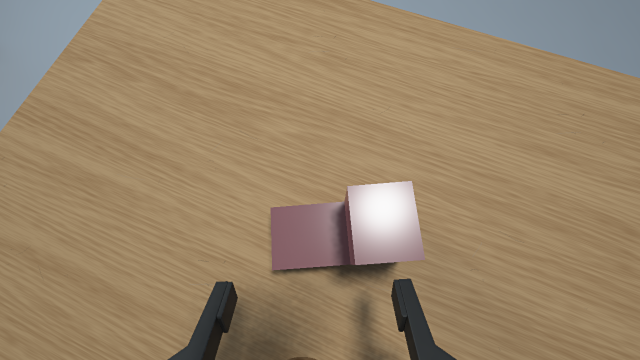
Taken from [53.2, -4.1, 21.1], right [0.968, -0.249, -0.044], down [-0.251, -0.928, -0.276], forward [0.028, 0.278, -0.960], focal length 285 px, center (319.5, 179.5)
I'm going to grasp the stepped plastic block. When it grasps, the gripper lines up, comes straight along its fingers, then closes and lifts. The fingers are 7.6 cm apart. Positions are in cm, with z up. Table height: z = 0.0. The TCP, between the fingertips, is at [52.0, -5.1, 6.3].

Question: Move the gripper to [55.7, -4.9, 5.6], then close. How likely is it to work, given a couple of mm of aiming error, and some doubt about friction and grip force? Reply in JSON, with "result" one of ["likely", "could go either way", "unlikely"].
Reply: {"result": "could go either way"}

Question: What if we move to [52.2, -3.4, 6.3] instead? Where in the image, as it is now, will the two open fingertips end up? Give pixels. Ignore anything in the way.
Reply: [235, 254] and [386, 251]
